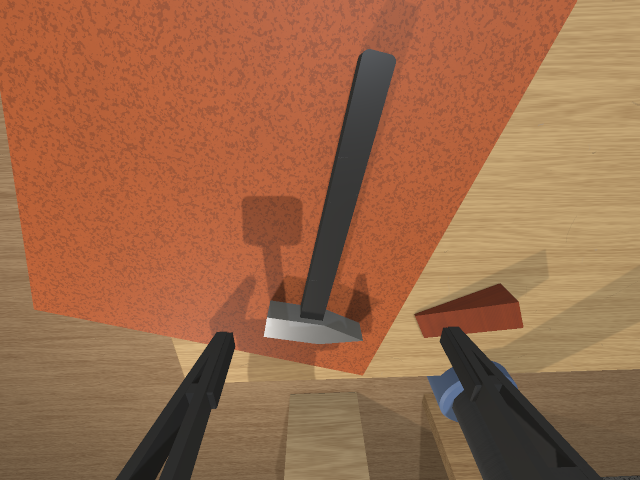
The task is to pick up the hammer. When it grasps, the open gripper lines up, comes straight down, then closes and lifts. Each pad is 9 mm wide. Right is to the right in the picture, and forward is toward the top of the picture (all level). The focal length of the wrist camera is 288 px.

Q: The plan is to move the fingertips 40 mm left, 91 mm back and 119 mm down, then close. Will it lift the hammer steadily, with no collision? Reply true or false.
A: true
